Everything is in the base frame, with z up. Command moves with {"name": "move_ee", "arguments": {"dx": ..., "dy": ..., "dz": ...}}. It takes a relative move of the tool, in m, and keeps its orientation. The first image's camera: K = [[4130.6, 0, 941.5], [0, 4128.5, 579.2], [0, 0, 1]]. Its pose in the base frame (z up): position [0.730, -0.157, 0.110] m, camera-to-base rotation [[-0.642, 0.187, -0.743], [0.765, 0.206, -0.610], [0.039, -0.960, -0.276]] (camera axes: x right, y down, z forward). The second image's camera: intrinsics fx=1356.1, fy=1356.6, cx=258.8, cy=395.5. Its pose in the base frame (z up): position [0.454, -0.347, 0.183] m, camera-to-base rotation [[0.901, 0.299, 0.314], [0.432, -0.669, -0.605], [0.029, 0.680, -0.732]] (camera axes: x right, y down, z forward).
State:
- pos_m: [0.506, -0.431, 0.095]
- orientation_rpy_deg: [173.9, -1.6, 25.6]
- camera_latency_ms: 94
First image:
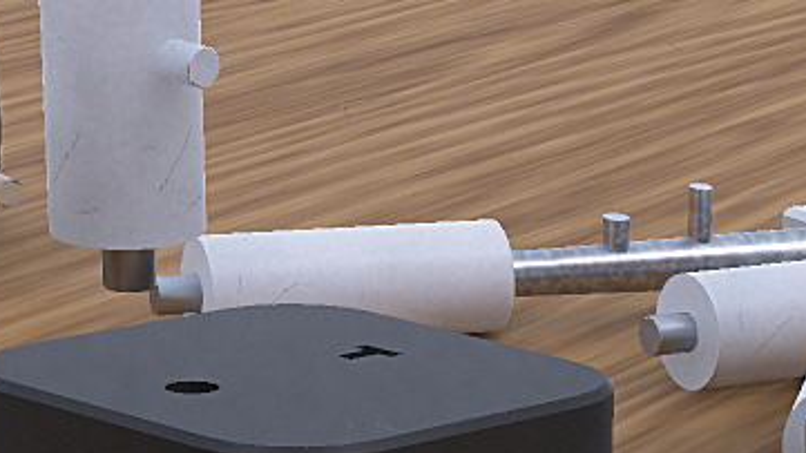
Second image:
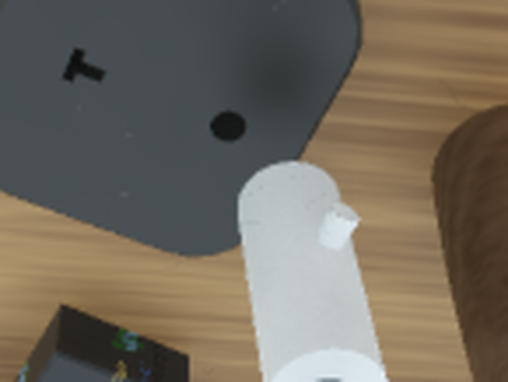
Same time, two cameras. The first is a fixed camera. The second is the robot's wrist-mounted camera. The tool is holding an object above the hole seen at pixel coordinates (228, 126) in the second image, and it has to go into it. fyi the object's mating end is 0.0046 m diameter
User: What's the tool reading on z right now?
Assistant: 0.095 m

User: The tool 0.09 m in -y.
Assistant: {"name": "move_ee", "arguments": {"dx": 0.000, "dy": -0.090, "dz": 0.000}}
